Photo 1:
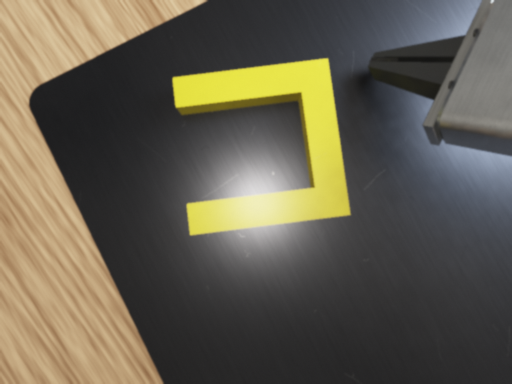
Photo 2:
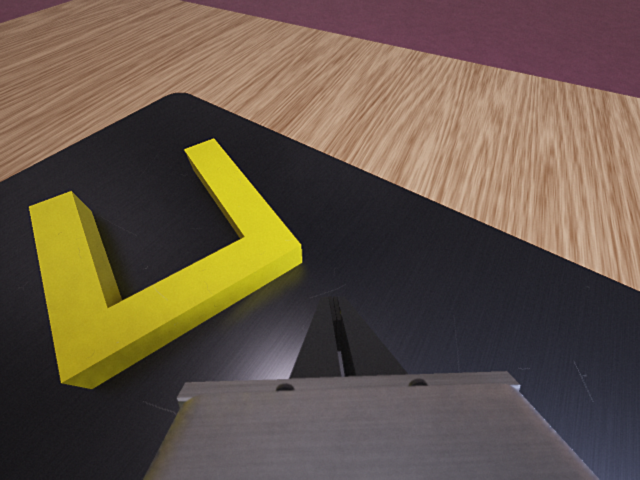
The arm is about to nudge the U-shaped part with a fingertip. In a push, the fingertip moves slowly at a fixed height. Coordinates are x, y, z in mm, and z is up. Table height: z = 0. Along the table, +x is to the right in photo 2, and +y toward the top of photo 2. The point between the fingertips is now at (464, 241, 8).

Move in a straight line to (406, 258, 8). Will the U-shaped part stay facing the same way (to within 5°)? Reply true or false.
true
